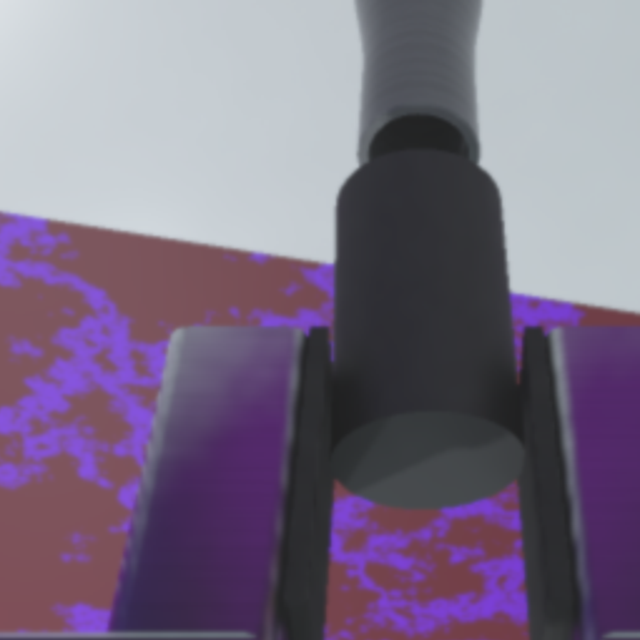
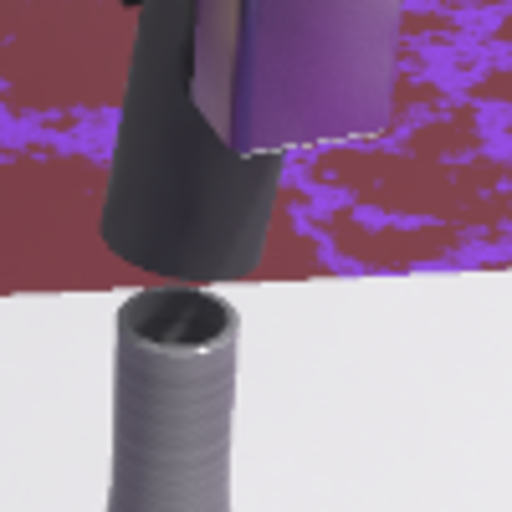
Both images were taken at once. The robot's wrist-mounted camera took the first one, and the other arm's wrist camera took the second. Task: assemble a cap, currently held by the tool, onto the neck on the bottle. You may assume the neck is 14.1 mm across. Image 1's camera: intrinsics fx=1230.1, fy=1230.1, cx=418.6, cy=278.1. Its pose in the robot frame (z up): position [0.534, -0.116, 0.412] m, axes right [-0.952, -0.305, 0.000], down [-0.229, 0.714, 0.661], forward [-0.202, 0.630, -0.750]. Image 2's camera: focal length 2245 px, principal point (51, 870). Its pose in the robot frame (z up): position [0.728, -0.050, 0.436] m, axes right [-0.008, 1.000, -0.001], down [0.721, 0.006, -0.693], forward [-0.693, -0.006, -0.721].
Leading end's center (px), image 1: (418, 205)
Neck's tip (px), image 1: (418, 156)
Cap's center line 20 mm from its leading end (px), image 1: (424, 357)
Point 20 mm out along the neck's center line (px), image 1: (418, 271)
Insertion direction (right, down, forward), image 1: [0.00, -0.66, 0.75]
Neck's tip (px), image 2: (177, 317)
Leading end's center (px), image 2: (179, 243)
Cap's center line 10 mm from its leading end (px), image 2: (198, 157)
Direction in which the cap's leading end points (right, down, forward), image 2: [-0.16, 0.74, 0.66]
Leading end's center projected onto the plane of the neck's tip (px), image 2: (176, 317)
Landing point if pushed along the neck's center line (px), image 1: (418, 155)
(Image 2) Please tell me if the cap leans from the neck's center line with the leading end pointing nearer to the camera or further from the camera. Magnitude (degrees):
Nearer, 5°
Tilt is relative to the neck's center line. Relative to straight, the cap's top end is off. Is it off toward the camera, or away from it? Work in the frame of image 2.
away
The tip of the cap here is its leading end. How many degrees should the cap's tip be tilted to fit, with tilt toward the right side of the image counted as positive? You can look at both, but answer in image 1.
2°
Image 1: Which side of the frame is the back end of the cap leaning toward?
Right
